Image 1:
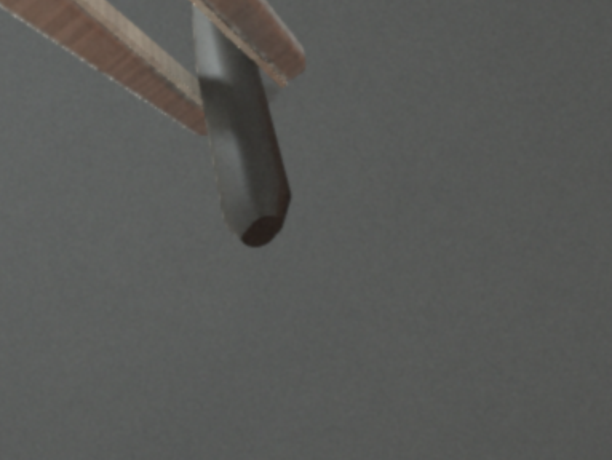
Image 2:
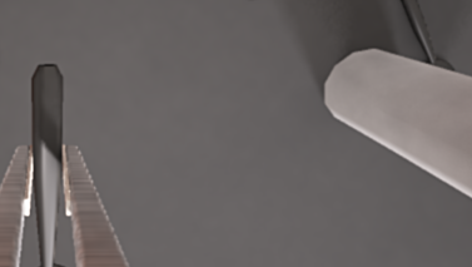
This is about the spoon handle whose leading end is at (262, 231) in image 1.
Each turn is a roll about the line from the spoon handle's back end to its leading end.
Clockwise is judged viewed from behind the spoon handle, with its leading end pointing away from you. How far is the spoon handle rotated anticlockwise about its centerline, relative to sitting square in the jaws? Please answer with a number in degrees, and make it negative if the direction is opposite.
-19

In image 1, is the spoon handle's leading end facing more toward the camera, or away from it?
Toward

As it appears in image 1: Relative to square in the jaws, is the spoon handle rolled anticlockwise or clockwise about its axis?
Anticlockwise

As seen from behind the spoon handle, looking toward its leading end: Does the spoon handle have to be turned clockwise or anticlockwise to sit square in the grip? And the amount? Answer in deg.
Anticlockwise, 19°

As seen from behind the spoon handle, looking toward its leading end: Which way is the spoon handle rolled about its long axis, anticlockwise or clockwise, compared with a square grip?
Clockwise
